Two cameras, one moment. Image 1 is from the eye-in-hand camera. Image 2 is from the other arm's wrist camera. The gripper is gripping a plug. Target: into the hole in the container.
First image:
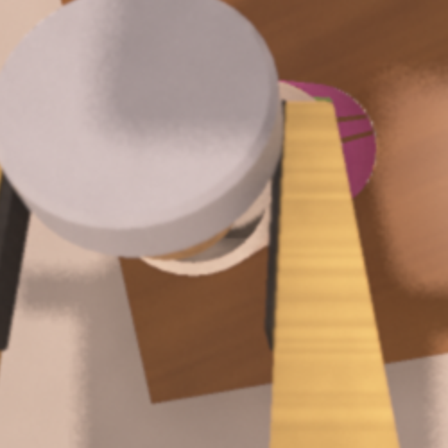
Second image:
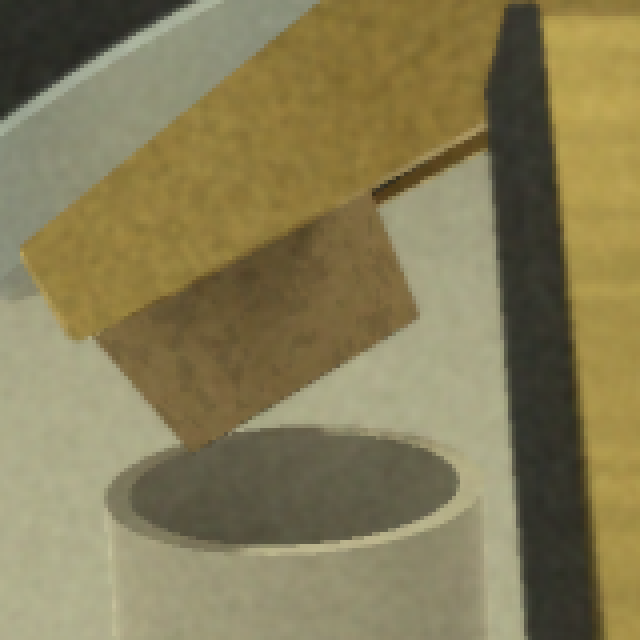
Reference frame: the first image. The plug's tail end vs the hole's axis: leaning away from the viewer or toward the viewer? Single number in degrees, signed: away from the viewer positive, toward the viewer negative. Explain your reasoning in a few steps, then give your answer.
Leading end at (172, 195)
20 mm back along its center line: (144, 122)
If it were straight, that would be at (118, 211)
The difference has a component of 40.4 px toward the viewer
At about 7.86 px/mm, that's 40.4 / 7.86 = 5.1 mm
Its tail end leans asin(5.1 / 20) = 15° that way, so its leading end points away from the viewer
=> -15

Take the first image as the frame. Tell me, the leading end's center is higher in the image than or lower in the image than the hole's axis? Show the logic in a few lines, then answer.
Leading end at (172, 195), hole at (189, 180)
Gap along the axis ≈ 8.0 mm
Pushed straight in, it lands at (190, 190)
Its miss has a component of 9.3 px toward the bottom of the picture
Scale that way ≈ 6.72 px/mm
Offset = 9.3 / 6.72 = 1.4 mm
=> lower

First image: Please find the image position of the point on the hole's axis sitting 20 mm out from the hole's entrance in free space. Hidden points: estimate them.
(141, 193)

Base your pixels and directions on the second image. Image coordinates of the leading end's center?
(305, 385)

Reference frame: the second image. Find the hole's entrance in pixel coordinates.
(293, 486)

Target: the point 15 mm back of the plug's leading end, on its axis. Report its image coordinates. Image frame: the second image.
(201, 212)

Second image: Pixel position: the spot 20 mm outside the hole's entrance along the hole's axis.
(277, 228)

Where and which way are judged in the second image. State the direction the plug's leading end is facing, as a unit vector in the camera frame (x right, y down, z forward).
[0.51, 0.85, -0.09]

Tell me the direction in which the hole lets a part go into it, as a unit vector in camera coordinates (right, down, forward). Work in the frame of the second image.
[0.07, 0.97, 0.25]

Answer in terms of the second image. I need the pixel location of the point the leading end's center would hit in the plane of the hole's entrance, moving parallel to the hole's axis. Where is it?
(311, 487)
